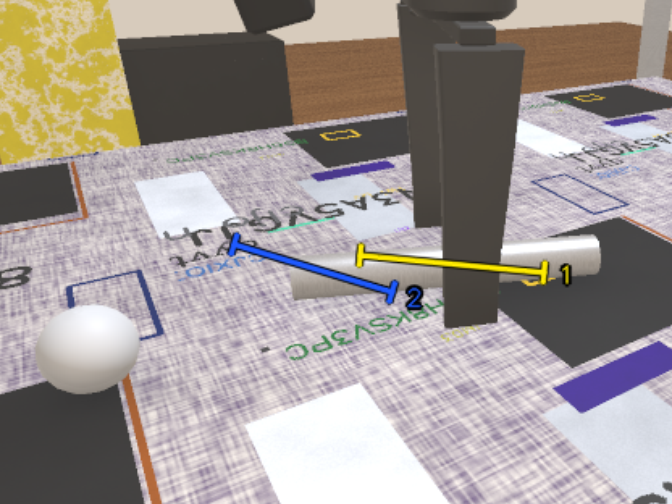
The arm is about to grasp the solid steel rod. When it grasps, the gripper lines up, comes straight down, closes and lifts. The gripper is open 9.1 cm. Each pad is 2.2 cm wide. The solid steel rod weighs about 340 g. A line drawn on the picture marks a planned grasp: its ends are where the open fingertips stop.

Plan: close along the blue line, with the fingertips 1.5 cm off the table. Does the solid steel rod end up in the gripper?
No.
